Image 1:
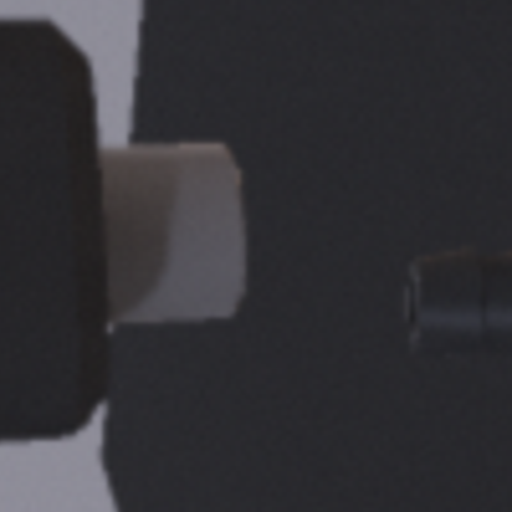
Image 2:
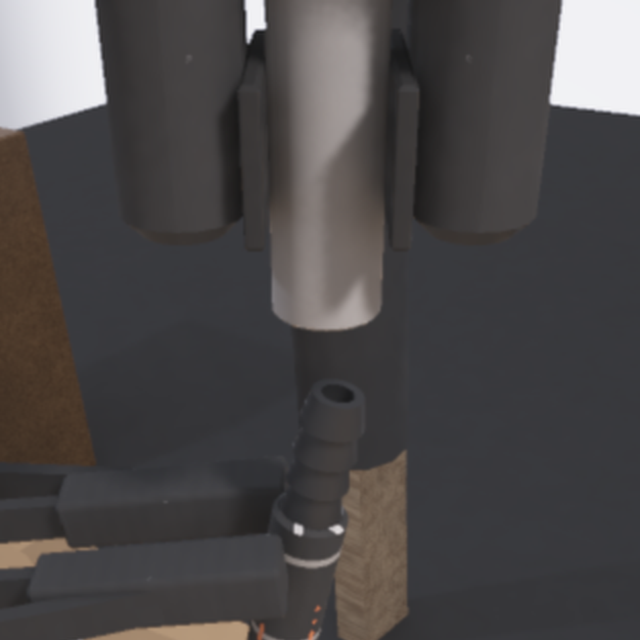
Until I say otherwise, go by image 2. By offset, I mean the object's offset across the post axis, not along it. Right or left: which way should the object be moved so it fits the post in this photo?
right
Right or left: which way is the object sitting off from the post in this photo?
left
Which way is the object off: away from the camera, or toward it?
toward
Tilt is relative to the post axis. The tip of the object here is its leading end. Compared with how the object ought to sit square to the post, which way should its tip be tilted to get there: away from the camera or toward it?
Away from the camera
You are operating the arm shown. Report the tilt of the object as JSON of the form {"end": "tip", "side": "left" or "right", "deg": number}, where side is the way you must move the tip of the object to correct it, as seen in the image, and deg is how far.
{"end": "tip", "side": "left", "deg": 11}
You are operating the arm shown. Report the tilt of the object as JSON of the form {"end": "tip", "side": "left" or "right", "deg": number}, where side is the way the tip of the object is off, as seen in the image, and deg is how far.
{"end": "tip", "side": "right", "deg": 11}
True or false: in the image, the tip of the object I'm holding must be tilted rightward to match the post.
False
